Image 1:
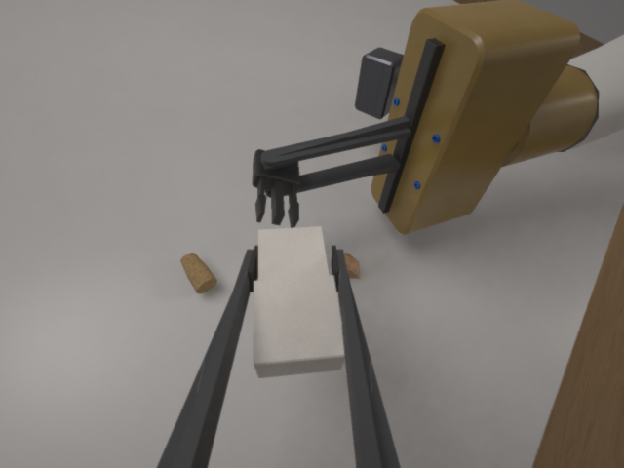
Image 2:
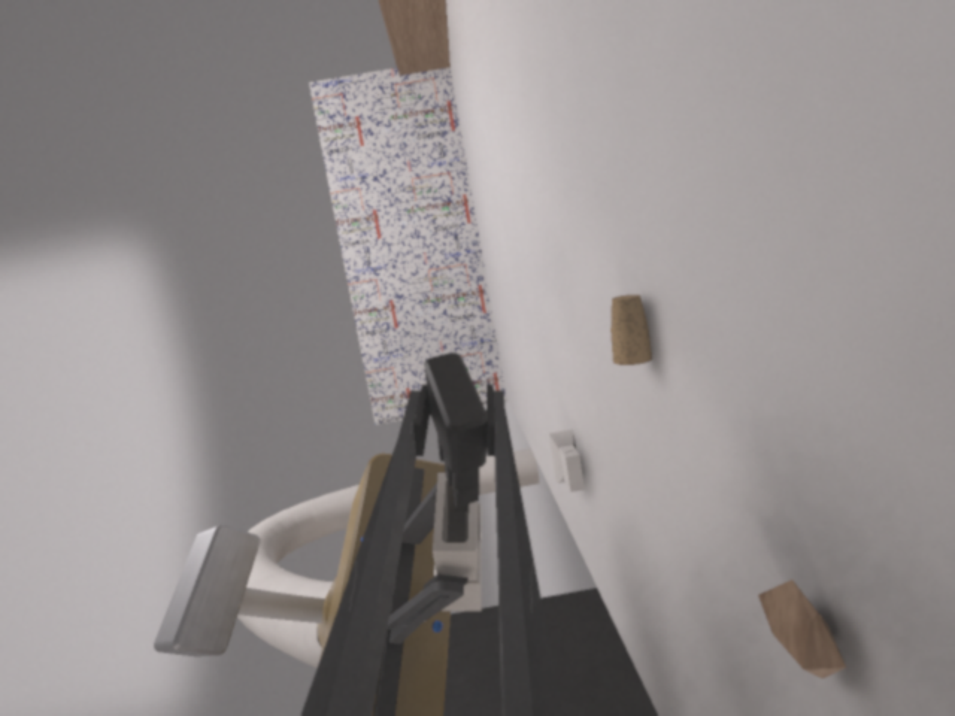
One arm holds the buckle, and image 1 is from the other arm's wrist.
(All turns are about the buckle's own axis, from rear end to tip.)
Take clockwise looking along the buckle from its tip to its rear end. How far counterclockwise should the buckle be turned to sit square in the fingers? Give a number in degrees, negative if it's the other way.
19.8
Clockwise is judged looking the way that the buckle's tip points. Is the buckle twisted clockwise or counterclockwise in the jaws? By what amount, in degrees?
Counterclockwise, 19.8 degrees
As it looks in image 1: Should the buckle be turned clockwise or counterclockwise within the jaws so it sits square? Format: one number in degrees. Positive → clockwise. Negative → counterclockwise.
-19.8
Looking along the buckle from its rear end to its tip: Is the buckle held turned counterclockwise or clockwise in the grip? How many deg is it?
Counterclockwise, 19.8 degrees
